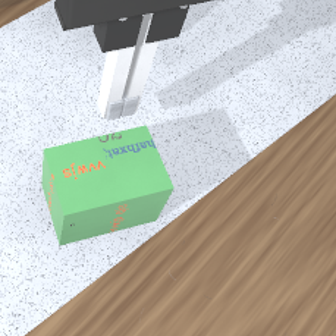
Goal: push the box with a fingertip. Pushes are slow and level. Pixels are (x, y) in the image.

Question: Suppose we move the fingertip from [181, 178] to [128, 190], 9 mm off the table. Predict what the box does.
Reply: It slides along with almost no turn.
